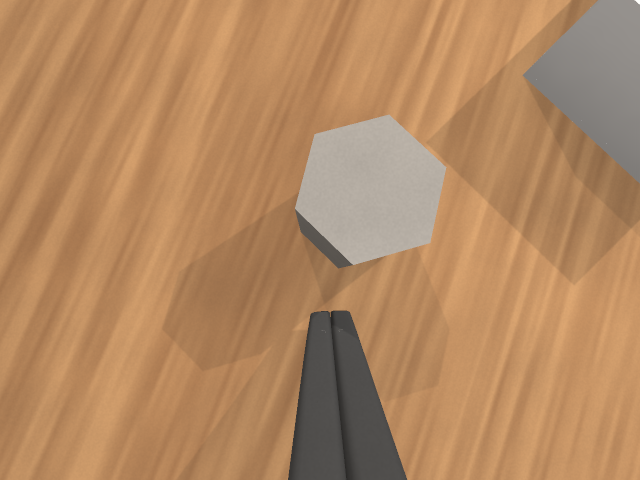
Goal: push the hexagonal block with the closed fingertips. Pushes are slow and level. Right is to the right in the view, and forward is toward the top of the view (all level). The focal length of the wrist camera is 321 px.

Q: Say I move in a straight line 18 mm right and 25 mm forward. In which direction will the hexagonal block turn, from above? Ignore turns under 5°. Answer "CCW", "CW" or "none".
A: CCW
